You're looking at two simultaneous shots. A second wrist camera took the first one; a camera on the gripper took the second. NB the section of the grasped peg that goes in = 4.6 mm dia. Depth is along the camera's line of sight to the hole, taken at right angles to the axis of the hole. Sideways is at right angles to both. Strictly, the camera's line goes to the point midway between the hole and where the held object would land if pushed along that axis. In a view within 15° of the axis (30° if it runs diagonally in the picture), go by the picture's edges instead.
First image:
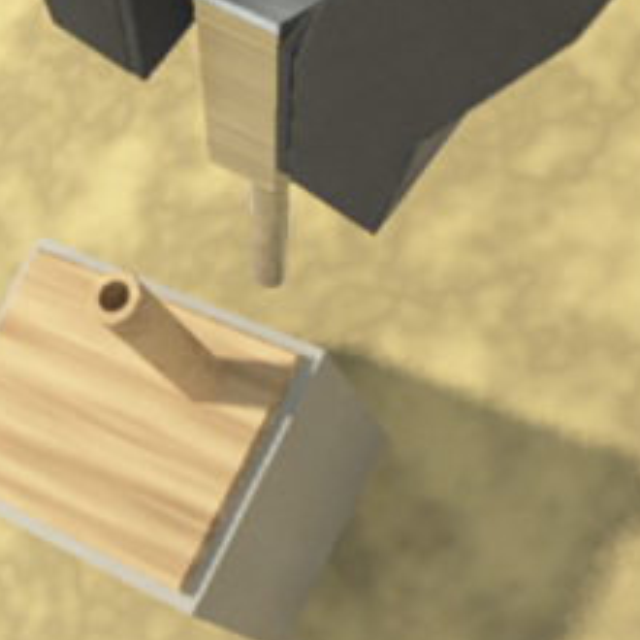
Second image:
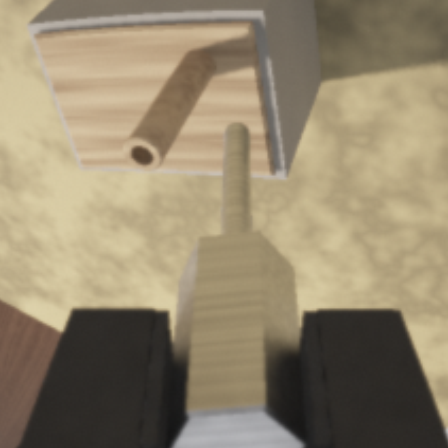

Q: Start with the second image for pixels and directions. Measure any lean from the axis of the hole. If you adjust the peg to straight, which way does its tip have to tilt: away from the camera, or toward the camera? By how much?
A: Toward the camera, 15 degrees
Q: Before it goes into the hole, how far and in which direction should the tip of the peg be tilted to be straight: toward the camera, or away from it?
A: 15° toward the camera
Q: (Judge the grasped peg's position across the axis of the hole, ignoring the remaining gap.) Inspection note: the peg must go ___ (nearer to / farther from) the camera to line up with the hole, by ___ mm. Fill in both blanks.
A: Farther from, 21.7 mm
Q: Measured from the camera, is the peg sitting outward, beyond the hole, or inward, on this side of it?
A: Inward
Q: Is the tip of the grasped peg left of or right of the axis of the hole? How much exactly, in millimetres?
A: 14.0 mm right
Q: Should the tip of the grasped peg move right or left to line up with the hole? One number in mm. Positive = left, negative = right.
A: 14.0
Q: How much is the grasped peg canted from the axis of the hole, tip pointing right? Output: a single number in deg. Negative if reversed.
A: -10
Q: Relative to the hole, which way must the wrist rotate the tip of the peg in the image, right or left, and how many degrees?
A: Right, 10 degrees
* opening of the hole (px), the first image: (114, 296)
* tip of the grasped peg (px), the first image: (268, 272)
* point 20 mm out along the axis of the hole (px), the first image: (50, 237)
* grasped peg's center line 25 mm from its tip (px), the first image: (270, 188)
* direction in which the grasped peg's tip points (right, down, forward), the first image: [0.00, 0.21, 0.98]
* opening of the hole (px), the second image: (141, 155)
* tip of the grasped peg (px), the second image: (237, 133)
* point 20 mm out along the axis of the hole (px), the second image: (103, 220)
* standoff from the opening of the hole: 5.3 mm
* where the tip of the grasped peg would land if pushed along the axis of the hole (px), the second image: (244, 117)
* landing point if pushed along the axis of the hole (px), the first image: (280, 288)
